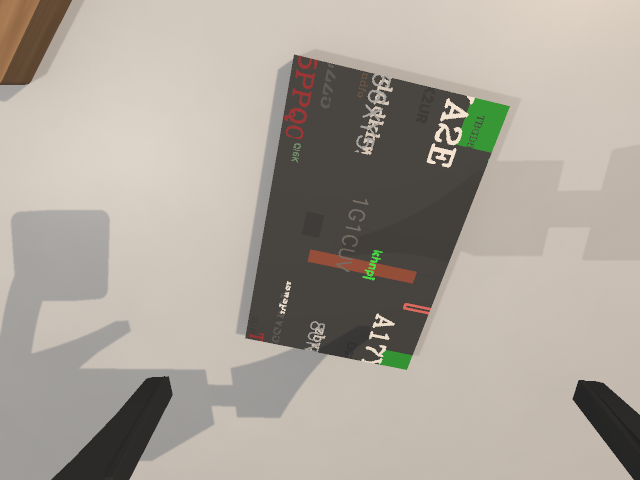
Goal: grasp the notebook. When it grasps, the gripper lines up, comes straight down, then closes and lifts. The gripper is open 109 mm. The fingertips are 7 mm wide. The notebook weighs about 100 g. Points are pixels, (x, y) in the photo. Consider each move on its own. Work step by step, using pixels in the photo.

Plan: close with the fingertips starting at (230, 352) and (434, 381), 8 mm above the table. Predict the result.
Way in: clear.
Between the pads: nothing. They close 4 mm to the side of it.
Answer: The fingers miss it, and close on air.

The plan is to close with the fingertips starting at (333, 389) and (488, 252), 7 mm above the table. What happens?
Way in: clear.
The fingers overlap it by 5 mm from their tips.
They meet a corner or a slope.
That's too steep for friction to hold.
Answer: It slips out as the fingers close.
